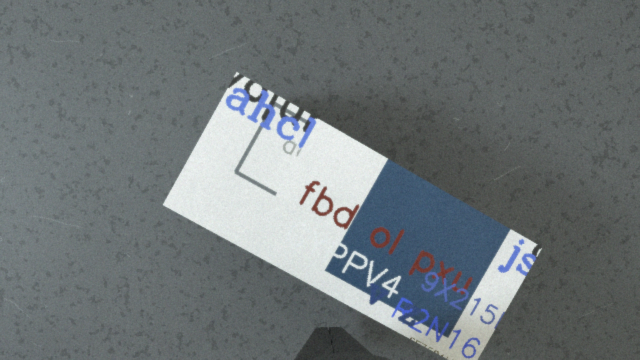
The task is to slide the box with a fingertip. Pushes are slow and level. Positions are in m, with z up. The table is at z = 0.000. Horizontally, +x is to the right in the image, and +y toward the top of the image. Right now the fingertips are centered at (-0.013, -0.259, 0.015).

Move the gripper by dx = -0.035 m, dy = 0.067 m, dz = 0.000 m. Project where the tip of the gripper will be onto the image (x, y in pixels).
(240, 180)

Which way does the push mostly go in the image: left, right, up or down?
up

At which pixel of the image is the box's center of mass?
(347, 215)

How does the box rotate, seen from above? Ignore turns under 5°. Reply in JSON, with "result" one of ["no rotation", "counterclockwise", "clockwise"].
{"result": "clockwise"}

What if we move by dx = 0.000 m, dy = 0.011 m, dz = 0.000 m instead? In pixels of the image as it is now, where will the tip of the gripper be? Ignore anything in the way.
(328, 316)
